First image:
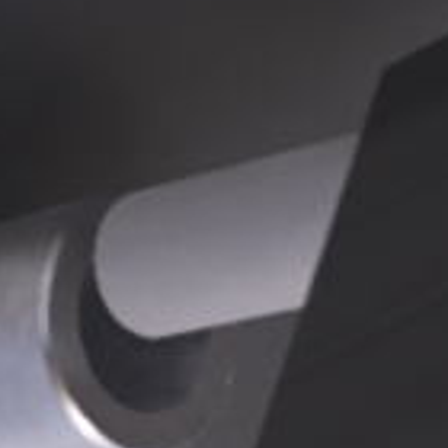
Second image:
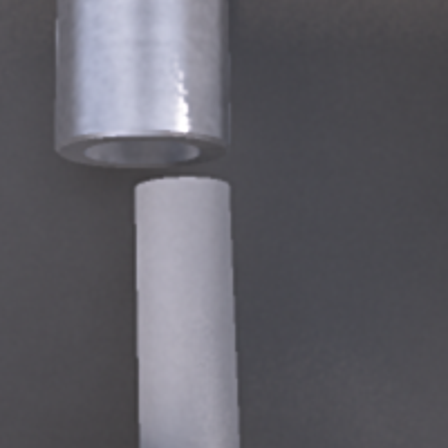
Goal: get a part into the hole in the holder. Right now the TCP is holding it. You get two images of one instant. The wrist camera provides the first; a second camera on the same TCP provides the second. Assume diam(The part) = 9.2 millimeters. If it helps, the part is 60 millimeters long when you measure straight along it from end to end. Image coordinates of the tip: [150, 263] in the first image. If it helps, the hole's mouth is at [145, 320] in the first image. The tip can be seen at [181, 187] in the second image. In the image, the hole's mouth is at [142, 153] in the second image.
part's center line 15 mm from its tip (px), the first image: [319, 223]
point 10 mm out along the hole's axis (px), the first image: [257, 294]
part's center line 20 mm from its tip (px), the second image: [187, 396]
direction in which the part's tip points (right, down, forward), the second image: [0.00, -0.97, 0.23]
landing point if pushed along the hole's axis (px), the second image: [181, 154]
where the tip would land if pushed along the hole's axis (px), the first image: [114, 272]
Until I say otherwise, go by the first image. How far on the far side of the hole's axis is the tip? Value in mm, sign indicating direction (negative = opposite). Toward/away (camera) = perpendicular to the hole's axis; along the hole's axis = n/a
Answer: -1.9
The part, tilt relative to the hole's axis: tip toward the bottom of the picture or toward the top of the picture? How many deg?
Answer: up, 0.8°
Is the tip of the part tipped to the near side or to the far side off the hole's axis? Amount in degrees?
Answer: far side, 2.3°
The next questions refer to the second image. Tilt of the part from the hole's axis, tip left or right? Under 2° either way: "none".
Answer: none
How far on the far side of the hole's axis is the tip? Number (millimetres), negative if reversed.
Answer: 0.7
